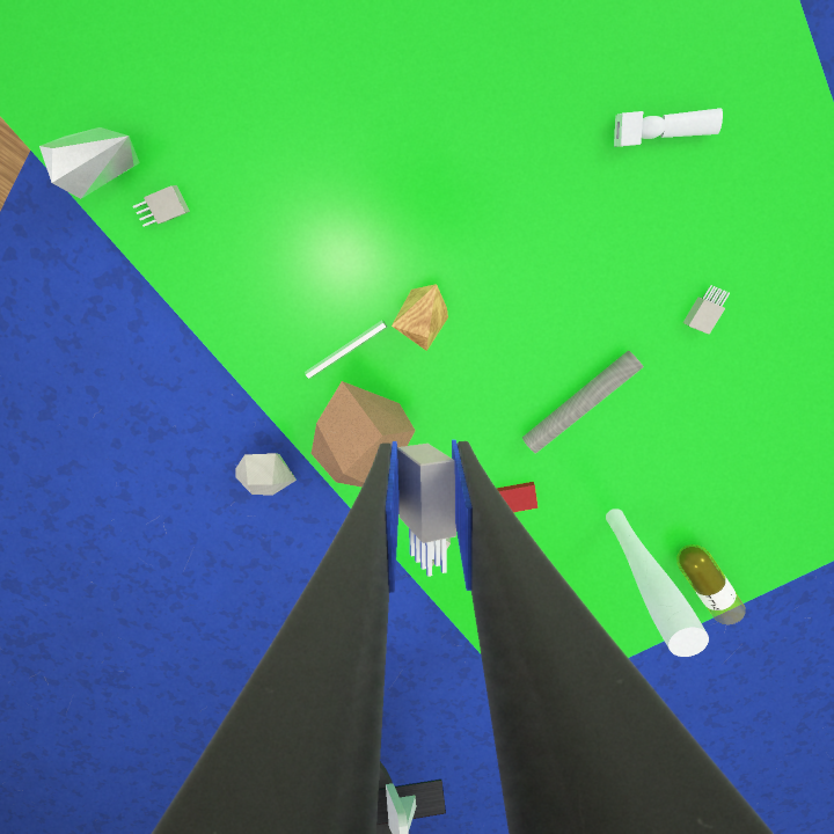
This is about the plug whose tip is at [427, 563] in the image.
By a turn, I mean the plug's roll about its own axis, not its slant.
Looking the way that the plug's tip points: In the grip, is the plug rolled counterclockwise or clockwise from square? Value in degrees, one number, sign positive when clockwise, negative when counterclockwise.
-21
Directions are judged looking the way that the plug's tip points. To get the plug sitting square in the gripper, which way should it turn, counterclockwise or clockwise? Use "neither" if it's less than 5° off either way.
clockwise
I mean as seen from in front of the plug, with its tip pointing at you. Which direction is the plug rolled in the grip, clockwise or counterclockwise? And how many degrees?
clockwise, 21°
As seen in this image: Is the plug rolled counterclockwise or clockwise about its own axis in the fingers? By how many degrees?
counterclockwise, 21°
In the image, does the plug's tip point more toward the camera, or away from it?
away
